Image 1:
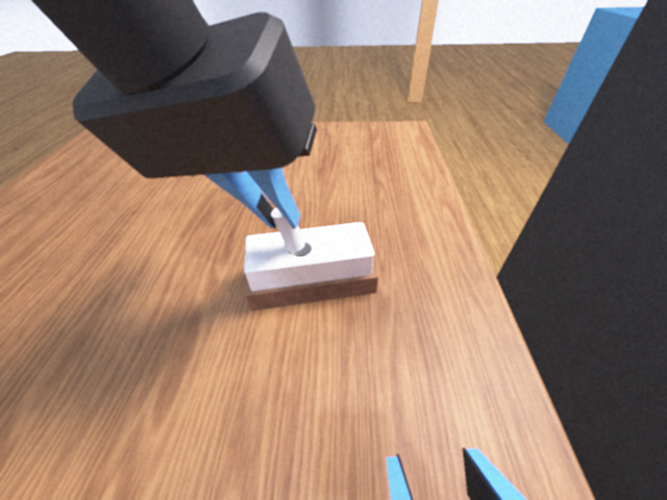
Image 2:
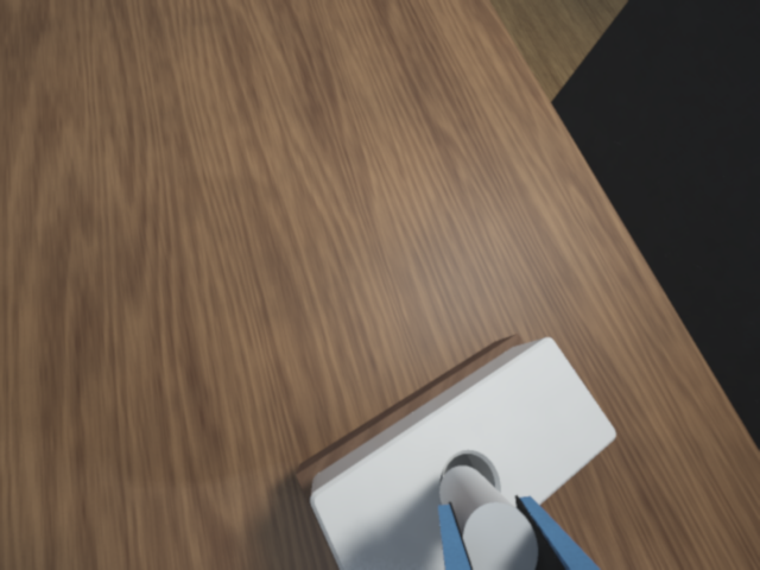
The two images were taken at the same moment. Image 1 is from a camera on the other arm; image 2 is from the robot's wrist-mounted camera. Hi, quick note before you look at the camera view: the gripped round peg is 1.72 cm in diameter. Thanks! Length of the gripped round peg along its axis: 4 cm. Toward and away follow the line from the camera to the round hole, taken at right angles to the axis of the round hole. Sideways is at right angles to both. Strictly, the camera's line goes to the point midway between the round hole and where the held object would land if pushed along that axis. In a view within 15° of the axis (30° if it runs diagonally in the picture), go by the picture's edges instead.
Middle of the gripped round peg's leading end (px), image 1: (295,245)
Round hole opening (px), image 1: (300,248)
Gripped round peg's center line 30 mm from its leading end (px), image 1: (285,220)
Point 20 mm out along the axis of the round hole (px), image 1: (298,232)
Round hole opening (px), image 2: (470,485)
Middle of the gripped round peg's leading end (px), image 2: (464,493)
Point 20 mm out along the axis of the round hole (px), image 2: (498,501)
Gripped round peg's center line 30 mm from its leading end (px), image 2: (488,528)
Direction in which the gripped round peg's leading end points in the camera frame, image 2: [0.04, 0.31, 0.95]
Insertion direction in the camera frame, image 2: [-0.16, 0.33, 0.93]
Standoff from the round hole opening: 3.5 mm
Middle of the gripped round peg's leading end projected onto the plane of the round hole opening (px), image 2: (460,490)
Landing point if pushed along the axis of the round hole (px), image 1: (295,248)
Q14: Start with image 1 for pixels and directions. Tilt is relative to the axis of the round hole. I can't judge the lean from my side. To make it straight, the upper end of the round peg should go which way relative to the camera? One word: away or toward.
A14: toward
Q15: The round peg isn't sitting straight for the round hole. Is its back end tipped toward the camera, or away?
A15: Away
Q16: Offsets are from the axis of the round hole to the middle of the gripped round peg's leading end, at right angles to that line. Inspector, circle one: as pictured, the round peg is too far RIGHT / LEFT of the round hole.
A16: Left
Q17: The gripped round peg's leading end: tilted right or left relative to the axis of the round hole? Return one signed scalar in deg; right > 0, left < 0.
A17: 11
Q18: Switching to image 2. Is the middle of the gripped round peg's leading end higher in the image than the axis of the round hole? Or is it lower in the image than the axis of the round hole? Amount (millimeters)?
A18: Lower, 3.3 mm
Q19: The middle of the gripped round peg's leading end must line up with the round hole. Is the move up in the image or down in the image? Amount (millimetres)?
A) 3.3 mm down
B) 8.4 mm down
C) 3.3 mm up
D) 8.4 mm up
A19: C
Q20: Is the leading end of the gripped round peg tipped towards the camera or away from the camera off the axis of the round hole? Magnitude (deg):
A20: Away, 9 deg
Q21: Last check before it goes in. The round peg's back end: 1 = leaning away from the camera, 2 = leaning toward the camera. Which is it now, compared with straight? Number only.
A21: 2
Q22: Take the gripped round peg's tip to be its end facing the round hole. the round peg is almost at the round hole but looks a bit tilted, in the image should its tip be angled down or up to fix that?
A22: its tip should be angled down.
